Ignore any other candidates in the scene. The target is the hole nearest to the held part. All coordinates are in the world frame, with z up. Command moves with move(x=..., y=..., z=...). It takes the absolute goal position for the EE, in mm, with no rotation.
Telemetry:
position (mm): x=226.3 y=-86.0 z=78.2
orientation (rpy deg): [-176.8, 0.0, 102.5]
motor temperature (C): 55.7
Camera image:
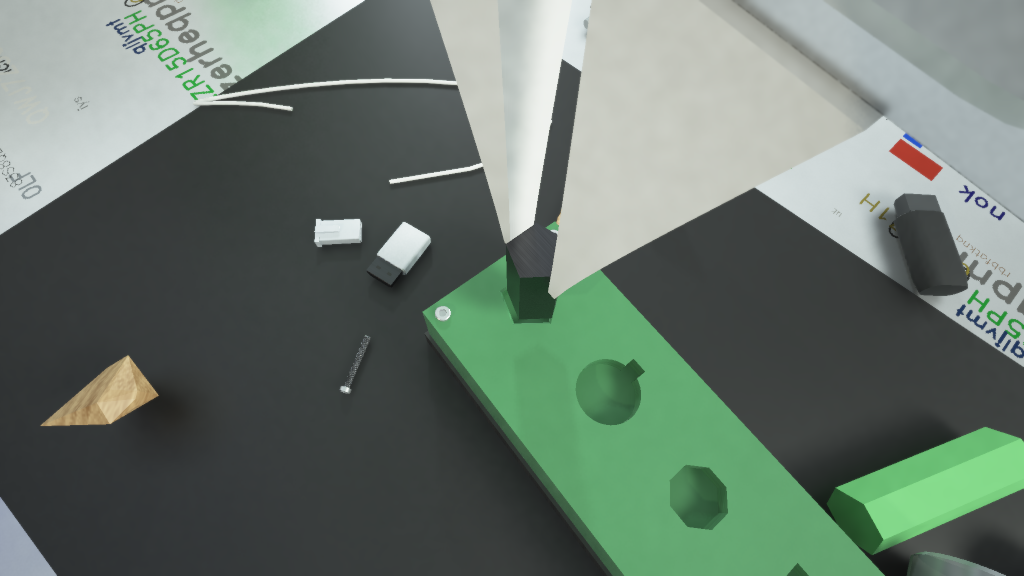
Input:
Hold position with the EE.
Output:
move(x=226.3, y=-86.0, z=78.2)

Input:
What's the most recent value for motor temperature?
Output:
55.7 C
